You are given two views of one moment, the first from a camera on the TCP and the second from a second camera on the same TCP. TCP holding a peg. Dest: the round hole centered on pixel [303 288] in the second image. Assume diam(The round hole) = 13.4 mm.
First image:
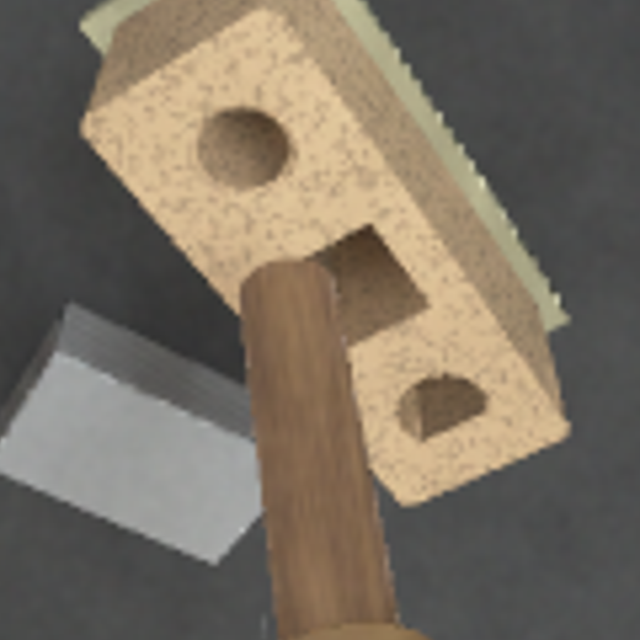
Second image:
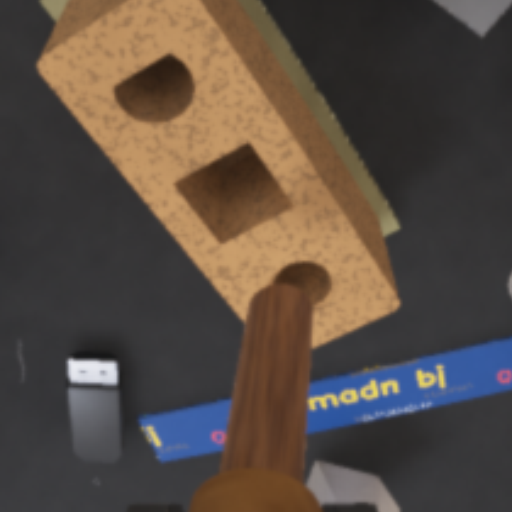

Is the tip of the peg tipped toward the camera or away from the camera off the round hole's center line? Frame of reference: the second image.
Away
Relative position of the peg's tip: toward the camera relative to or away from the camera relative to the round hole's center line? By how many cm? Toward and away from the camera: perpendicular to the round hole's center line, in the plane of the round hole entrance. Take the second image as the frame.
1.1 cm toward
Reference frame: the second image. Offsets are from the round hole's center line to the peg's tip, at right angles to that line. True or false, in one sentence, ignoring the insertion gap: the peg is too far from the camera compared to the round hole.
False, it is not too far from the camera.
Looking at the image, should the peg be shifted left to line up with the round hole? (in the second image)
No
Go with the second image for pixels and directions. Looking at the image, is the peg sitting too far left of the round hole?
Yes
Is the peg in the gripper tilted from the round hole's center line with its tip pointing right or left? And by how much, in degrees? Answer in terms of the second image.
6 deg right
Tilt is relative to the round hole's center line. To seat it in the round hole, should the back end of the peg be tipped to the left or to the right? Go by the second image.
right
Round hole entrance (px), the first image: (242, 153)
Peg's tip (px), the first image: (287, 293)
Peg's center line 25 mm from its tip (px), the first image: (309, 439)
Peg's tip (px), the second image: (280, 312)
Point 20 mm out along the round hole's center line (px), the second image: (309, 349)
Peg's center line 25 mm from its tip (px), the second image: (271, 388)
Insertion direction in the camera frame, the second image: [-0.02, -0.65, 0.76]
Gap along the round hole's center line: 2.0 cm
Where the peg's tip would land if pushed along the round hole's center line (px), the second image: (275, 251)
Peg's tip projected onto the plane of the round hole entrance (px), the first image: (289, 212)
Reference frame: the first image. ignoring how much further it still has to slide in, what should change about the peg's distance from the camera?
make it closer
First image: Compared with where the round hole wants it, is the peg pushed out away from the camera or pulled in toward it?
Pushed out
